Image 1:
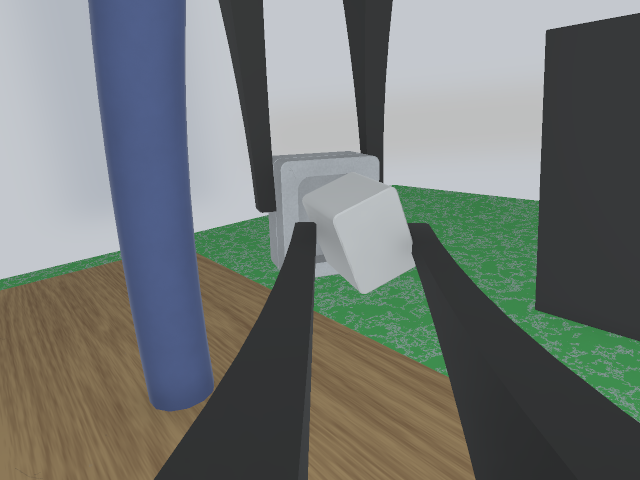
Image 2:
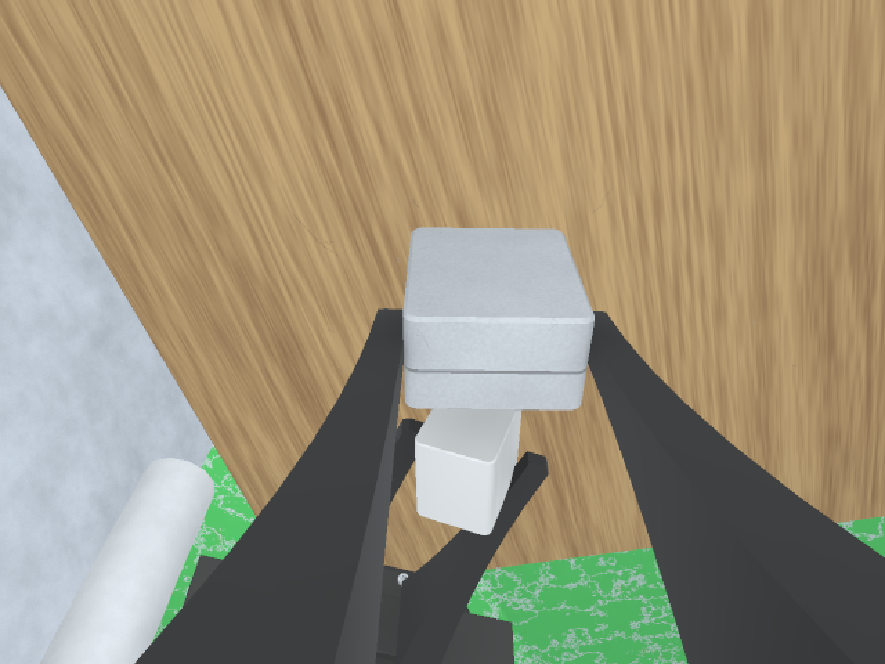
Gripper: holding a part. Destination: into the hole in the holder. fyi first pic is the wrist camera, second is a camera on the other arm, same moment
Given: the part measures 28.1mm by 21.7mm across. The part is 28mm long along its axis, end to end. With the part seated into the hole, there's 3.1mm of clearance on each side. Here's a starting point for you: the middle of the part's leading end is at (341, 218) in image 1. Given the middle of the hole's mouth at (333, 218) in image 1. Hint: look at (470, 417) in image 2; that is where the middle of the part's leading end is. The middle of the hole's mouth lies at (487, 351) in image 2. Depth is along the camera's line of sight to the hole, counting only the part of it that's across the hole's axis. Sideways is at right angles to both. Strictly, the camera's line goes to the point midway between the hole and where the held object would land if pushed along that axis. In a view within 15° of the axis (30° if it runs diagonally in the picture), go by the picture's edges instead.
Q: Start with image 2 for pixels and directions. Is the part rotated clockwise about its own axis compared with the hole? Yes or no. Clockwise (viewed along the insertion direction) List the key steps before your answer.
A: Across its leading end, its midline runs from (434, 407) to (508, 427)
Matched to the hole, that would run from (431, 417) to (510, 417)
So it's rolled about 21° counterclockwise
So: No
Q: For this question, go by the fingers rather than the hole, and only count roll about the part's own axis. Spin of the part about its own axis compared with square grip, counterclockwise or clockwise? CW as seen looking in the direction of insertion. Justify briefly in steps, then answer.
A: Across its leading end, its midline runs from (434, 407) to (508, 427)
Square in the fingers, that would run from (431, 417) to (510, 416)
So it's rolled about 22° counterclockwise
So: Counterclockwise
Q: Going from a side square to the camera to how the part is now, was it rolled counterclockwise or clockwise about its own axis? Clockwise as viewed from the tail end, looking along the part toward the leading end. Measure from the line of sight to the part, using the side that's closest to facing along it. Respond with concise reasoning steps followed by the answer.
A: Across its leading end, its midline runs from (434, 407) to (508, 427)
Square to the camera, that would run from (431, 415) to (510, 418)
So it's rolled about 18° counterclockwise
So: Counterclockwise
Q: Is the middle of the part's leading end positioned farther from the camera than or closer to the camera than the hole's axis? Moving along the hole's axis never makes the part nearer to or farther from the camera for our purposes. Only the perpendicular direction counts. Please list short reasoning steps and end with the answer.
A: Image 2: leading end at (470, 417), hole at (487, 351)
Image 1: leading end at (341, 218), hole at (333, 218)
Let g be the gap along the axis, d the offset away from image 2's camera, and s the offset to the right in image 2
s ≈ -3.6 mm
In image 2 it looks 17.5 mm out along the axis: 0.83 g - 0.56 d - 0.01 s = 17.5
In image 1 it looks 2.5 mm out along the axis: 0.43 g + 0.55 d + 0.71 s = 2.5
Solving: g = 17.8 mm, d = -4.8 mm
So: Closer
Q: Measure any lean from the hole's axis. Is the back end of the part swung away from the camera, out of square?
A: Yes
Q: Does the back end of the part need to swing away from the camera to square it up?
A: No
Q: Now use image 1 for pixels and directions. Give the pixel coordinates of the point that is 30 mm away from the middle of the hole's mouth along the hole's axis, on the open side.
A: (366, 238)
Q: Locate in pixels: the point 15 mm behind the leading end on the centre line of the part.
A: (360, 230)
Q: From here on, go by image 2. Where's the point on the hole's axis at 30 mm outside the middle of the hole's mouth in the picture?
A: (482, 440)
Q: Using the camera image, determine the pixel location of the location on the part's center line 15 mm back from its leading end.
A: (469, 457)
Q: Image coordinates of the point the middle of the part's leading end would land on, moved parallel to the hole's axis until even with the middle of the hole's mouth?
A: (473, 361)
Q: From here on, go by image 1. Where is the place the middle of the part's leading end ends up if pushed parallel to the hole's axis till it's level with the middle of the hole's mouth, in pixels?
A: (323, 209)
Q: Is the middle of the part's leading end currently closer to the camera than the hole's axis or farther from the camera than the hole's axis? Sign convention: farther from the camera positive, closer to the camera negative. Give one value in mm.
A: -5.7
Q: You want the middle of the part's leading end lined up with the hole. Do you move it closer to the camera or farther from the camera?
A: Farther
